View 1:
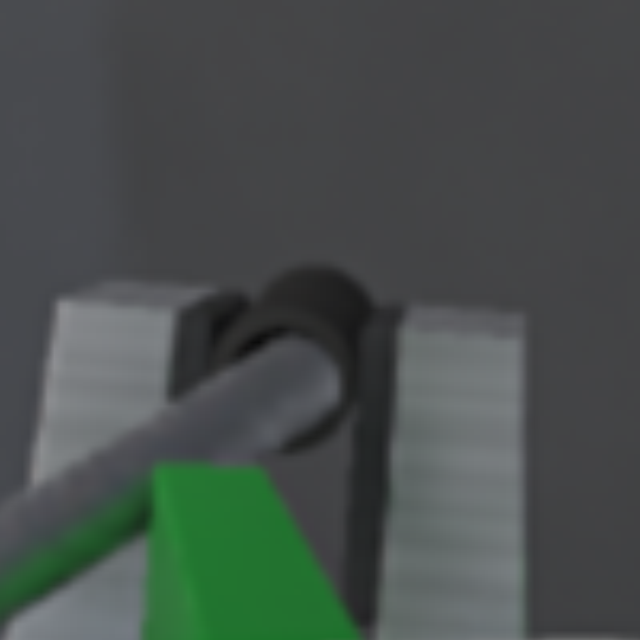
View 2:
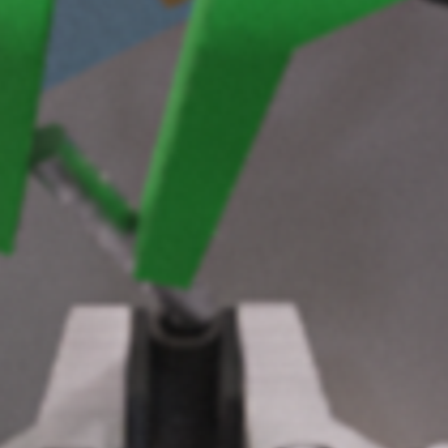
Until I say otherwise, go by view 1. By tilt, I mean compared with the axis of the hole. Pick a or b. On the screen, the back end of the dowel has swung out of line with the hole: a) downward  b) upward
a
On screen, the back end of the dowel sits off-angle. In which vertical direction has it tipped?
Down
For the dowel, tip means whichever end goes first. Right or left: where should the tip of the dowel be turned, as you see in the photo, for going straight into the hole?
left
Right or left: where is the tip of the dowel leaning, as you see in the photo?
right
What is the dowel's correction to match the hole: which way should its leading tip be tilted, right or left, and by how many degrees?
Left, 29 degrees
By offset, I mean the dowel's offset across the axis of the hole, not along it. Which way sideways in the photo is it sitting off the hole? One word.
right
